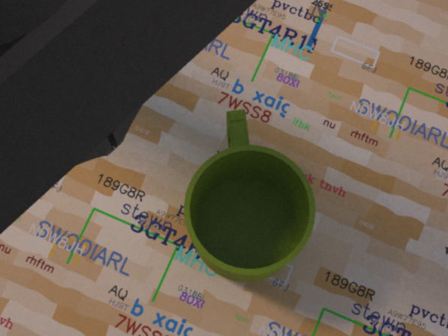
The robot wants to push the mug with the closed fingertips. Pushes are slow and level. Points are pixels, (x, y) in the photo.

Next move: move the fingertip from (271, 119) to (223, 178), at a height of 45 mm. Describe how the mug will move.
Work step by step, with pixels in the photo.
In the photo, it goes mostly down.
The center of mass is at (246, 211).
The push's line passes left of the center of mass.
Pushing down, left of the center of mass, turns it counterclockwise.
Answer: It slides, and turns counterclockwise by about 35° (seen from above).
